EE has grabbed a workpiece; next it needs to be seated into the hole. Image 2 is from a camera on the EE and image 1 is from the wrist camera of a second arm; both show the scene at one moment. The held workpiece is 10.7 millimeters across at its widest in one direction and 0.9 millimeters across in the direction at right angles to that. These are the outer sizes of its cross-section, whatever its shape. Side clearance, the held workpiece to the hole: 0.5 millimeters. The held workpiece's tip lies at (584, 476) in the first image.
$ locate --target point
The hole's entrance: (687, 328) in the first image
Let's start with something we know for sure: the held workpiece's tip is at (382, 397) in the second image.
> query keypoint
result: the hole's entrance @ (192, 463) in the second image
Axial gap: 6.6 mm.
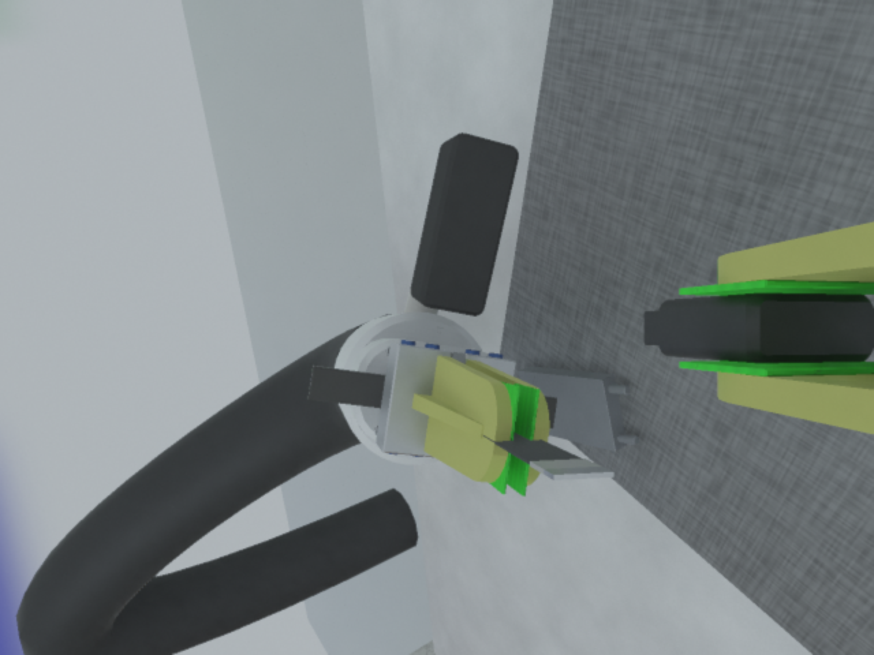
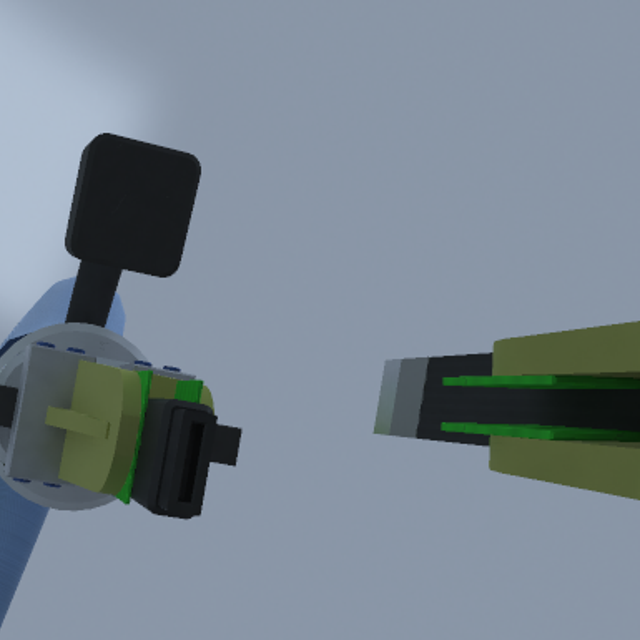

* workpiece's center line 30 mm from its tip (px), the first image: (517, 441)
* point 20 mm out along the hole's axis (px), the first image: (619, 328)
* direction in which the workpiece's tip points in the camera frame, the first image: [0.22, 0.00, -0.98]
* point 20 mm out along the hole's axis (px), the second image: (242, 480)
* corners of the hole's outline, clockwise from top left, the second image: (193, 422), (205, 425), (191, 503), (179, 501)
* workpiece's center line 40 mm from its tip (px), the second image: (633, 402)
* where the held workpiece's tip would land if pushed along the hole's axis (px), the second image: (357, 396)
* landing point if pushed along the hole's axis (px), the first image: (604, 486)
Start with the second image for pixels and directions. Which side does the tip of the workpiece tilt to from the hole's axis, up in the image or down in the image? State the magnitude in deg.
0.0 degrees
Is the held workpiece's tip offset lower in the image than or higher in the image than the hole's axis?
higher
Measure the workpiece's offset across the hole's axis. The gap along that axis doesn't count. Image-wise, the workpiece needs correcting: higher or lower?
Lower
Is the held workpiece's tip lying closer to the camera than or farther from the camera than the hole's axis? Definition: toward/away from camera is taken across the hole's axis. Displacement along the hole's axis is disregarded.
farther
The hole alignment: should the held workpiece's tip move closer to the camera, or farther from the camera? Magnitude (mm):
closer, 24.7 mm
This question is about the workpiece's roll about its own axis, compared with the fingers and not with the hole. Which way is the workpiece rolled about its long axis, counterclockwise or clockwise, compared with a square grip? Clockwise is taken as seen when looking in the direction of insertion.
clockwise
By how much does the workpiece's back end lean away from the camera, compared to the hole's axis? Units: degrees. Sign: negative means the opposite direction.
0.0
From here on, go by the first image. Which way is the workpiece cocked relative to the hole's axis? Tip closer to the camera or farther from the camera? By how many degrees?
0.0 degrees
